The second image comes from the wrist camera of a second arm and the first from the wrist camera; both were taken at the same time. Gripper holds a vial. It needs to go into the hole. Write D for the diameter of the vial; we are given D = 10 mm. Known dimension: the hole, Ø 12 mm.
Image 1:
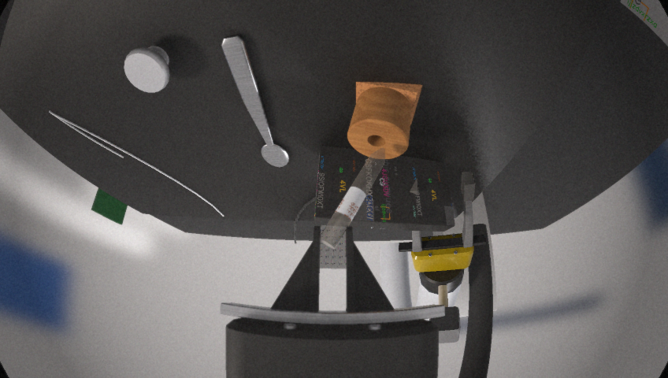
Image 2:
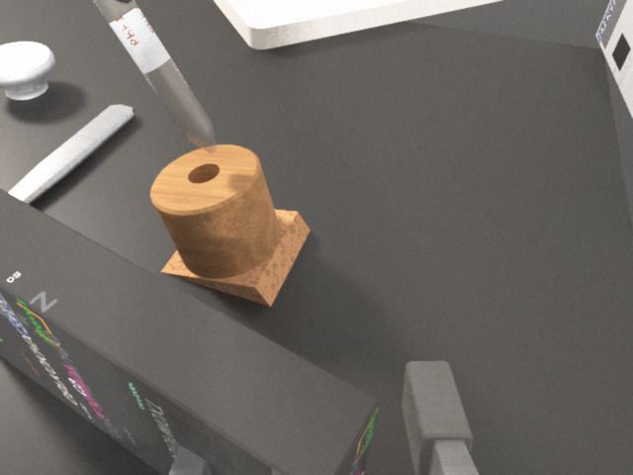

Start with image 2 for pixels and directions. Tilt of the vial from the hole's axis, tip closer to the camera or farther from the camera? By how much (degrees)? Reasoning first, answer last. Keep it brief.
If it were straight, the vial would be seen about 60° from end-on
It's seen about 72° from end-on
Its tail end leans 72 - 60 = 12° farther from the camera, so its tip points closer to the camera
Answer: closer, 12 degrees
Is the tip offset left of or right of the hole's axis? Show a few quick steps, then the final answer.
Tip at (213, 151), hole at (203, 173)
Gap along the axis ≈ 7.6 mm
Pushed straight in, it lands at (220, 169)
Its miss has a component of 16.7 px right
Scale that way ≈ 2.79 px/mm
Offset = 16.7 / 2.79 = 6.0 mm
Answer: right
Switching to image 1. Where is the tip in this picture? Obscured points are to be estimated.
(383, 149)
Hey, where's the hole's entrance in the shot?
(376, 141)
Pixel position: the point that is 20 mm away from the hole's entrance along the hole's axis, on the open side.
(371, 166)
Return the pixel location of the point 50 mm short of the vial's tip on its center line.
(343, 216)
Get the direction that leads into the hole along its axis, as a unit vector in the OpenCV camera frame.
[0.25, -0.88, 0.41]
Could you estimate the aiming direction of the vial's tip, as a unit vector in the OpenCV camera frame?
[0.51, -0.78, 0.35]
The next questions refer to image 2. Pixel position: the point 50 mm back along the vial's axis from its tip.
(124, 16)
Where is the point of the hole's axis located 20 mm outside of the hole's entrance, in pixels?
(184, 125)
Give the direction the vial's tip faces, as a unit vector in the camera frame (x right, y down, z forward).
[0.44, 0.73, 0.53]
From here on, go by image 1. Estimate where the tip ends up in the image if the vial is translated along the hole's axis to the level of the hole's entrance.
(384, 139)
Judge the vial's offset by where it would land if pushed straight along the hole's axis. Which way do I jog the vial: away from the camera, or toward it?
away
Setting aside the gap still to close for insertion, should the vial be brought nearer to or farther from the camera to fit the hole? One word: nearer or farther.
farther
